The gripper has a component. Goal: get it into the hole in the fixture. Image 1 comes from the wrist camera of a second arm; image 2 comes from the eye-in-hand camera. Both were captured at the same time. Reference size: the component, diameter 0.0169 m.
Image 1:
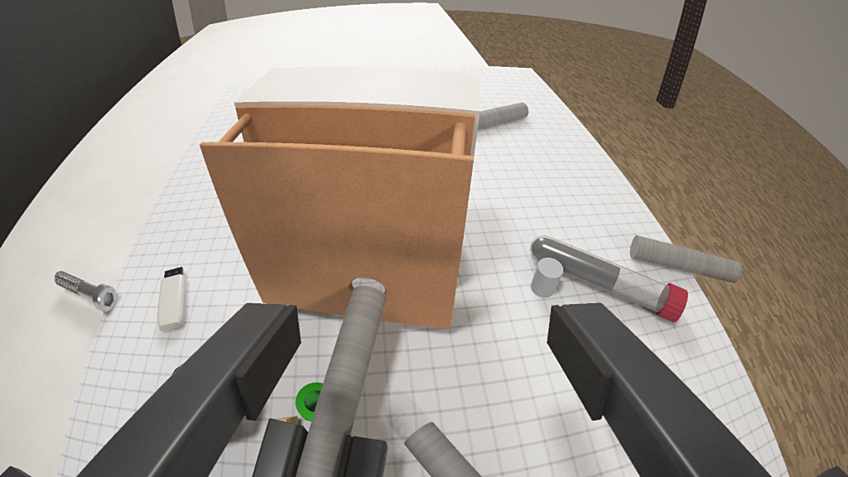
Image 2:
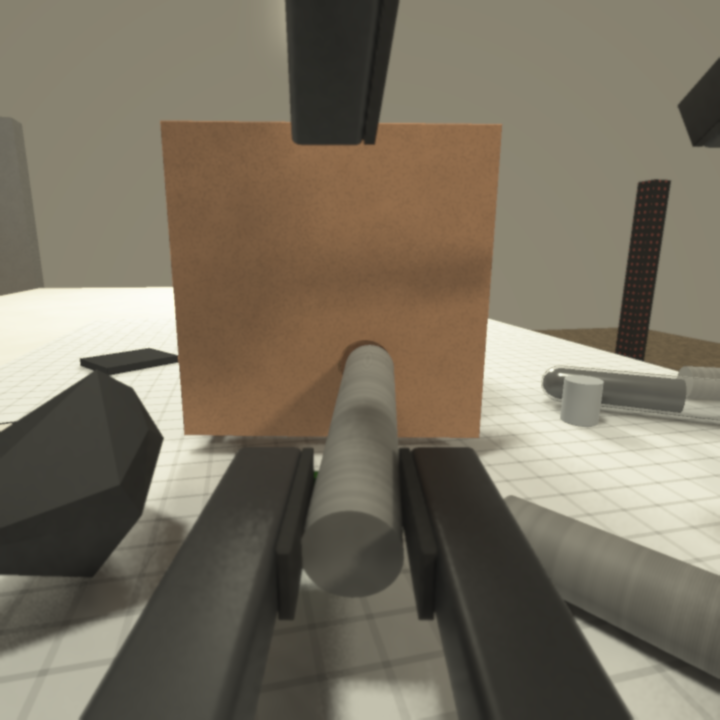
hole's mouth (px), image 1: (367, 290)
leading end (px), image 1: (369, 295)
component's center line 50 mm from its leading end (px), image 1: (341, 392)
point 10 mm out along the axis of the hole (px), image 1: (363, 306)
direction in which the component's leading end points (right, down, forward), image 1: [0.17, -0.75, 0.64]
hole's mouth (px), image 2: (364, 366)
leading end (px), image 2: (369, 368)
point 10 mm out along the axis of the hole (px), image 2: (365, 373)
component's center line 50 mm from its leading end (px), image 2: (363, 432)
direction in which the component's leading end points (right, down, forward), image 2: [0.06, -0.31, 0.95]
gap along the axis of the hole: 3.1 mm
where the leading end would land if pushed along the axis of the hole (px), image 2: (369, 366)
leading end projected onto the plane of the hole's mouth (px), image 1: (370, 290)

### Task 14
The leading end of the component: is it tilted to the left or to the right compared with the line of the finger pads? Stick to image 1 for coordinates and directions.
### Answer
right

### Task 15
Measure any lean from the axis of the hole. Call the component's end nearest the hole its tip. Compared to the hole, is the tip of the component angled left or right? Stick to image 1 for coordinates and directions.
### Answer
Right.

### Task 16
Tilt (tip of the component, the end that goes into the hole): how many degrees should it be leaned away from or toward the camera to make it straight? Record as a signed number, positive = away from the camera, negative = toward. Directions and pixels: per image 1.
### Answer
5°

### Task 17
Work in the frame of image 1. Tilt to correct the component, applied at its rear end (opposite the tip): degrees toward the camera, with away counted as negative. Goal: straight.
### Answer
5°

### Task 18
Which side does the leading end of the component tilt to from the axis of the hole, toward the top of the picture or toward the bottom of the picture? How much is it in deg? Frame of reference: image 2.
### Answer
up, 5 degrees
